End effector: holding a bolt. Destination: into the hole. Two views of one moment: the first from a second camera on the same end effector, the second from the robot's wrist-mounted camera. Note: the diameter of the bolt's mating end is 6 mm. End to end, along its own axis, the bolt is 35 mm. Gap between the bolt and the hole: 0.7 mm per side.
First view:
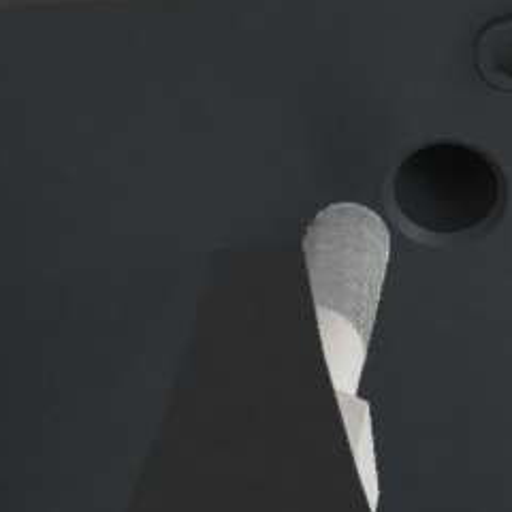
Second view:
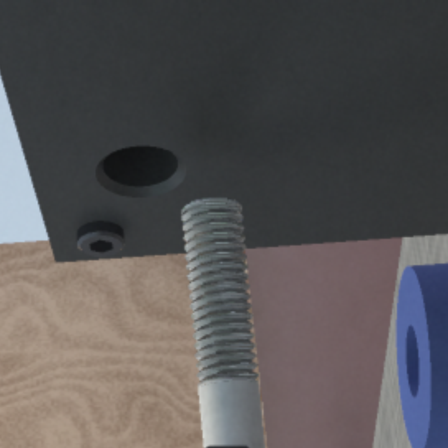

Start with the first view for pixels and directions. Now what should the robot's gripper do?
Tilt the bolt's tail end 2.5° right and 10.7° to the far side, pivoting on its tip. Move the bolt 6 mm right and 2 mm to the near side. Then push it straight in.
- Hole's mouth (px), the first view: (445, 194)
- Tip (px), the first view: (348, 241)
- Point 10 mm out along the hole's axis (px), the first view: (438, 275)
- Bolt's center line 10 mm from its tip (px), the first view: (330, 301)
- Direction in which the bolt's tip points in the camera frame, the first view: [0.14, -0.47, 0.87]
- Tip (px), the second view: (211, 207)
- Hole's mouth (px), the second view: (141, 172)
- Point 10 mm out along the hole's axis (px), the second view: (148, 266)
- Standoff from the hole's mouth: 5 mm
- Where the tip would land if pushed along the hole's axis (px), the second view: (207, 164)
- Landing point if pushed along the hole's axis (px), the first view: (353, 205)
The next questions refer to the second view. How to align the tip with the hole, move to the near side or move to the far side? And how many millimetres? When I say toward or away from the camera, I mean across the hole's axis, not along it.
1 mm to the far side
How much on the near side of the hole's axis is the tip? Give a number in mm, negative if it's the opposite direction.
1
